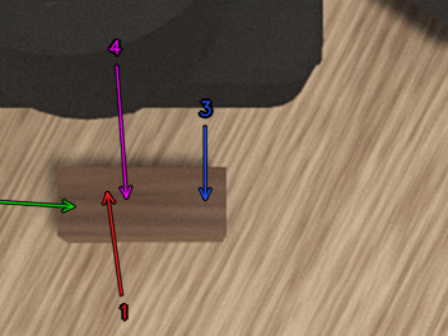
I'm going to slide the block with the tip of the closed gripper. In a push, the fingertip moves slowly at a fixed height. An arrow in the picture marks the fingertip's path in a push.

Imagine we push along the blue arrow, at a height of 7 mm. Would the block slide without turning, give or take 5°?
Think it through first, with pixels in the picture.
The push goes from [205, 126] to [205, 198].
In the picture, it goes mostly down.
The center of mass is at [143, 206].
The push's line passes right of the center of mass.
Pushing down, right of the center of mass, turns it clockwise.
Answer: No.
